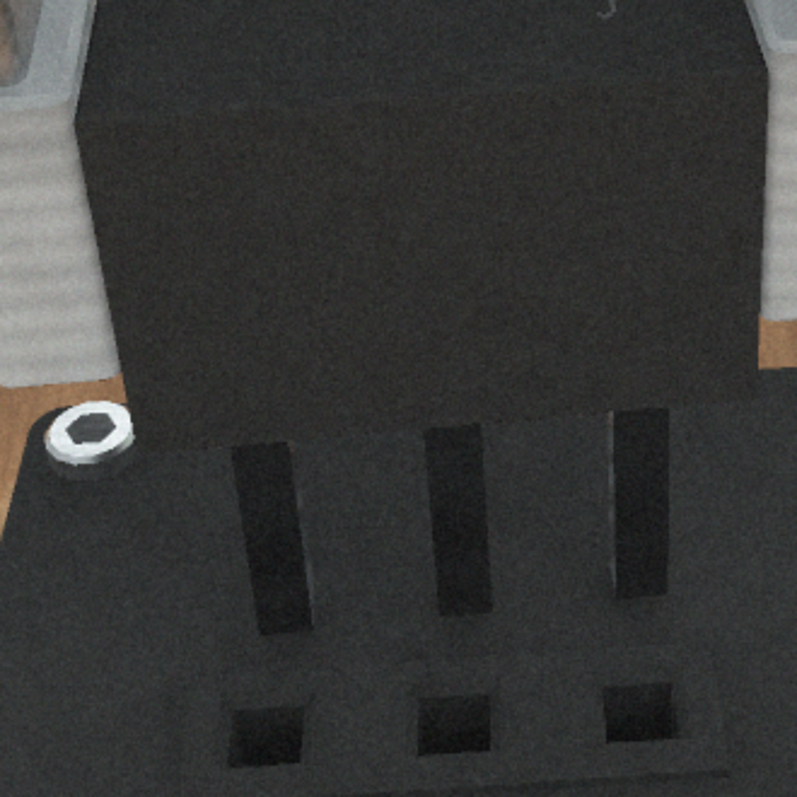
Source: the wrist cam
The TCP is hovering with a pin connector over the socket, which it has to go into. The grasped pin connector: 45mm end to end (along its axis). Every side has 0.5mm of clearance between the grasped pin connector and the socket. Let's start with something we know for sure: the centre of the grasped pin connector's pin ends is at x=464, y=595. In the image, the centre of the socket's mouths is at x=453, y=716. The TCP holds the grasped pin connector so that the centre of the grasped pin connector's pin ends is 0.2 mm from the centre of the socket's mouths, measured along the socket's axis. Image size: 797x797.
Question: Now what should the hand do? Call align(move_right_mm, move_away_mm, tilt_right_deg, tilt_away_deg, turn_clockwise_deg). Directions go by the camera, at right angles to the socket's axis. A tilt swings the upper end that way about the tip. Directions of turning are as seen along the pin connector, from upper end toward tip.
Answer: align(-1.4, -10.2, 0, 0, 3)

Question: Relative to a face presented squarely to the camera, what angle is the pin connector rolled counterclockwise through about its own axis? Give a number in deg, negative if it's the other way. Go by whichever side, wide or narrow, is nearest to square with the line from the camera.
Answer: 0

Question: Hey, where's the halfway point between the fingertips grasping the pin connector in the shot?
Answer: x=440, y=260

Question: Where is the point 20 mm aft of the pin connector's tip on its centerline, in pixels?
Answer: x=448, y=372

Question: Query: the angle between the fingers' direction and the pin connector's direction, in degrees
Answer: 1

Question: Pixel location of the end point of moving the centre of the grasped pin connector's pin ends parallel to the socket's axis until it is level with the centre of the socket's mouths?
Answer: x=464, y=596

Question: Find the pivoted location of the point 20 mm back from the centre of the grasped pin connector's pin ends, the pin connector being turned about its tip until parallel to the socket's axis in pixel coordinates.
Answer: x=448, y=372
